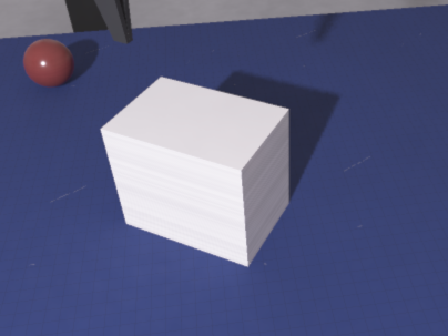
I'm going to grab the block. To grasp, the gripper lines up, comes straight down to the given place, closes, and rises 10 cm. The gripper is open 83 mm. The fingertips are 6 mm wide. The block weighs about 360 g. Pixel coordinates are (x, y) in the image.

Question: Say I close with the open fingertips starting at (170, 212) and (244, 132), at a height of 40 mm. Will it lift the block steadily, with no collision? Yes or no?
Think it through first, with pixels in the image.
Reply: Way in: clear.
The fingers overlap it by 35 mm from their tips.
Width at the pads: 60 mm
Once gripped, the pads press on it head-on.
Weight: about 360 g
Center of mass: (203, 169), 6 mm horizontally from the middle of where it's gripped
The pads can hold that.
Answer: Yes
